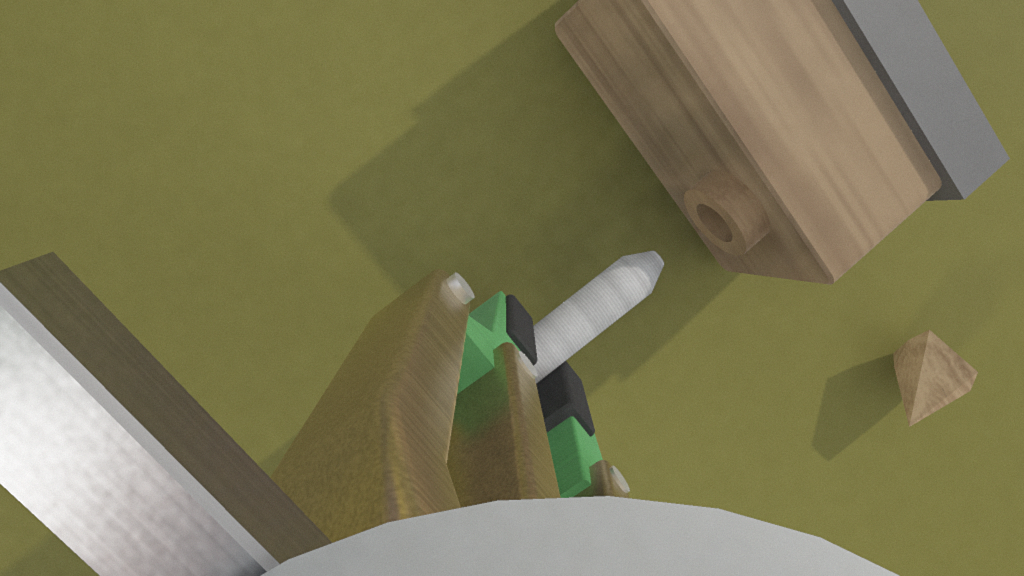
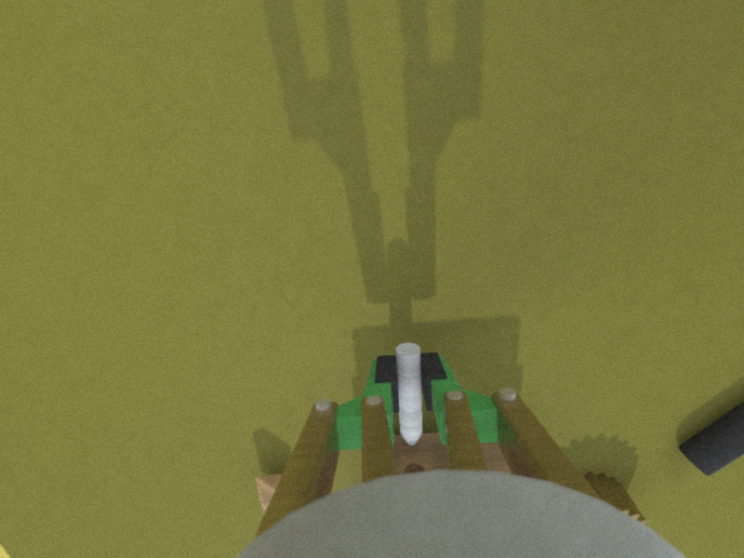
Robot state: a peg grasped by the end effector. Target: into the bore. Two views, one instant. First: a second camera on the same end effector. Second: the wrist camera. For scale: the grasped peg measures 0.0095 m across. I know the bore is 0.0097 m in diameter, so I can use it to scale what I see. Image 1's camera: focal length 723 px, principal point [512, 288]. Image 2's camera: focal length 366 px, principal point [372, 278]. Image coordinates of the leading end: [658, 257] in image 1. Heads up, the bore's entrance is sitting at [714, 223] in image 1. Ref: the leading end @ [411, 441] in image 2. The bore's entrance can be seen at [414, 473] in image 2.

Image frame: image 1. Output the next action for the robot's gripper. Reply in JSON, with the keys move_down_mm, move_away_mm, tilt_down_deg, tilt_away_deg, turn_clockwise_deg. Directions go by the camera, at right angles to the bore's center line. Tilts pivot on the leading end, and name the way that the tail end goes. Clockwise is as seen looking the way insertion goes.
{"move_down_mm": 2.0, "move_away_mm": -6.0, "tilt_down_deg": 2, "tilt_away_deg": -3, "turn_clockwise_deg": 0}
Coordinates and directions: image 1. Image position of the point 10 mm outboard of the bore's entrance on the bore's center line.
[676, 255]
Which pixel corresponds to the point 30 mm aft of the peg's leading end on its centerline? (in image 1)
[542, 348]
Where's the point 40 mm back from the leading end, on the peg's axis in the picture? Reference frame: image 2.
[408, 362]
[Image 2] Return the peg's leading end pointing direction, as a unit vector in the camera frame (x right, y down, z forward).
[0.07, 0.93, 0.35]
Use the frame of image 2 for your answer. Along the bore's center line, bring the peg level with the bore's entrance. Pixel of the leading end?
[412, 460]
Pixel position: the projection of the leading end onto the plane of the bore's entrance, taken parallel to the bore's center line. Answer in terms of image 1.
[699, 222]
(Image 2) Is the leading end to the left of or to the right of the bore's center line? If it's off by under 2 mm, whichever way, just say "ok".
ok
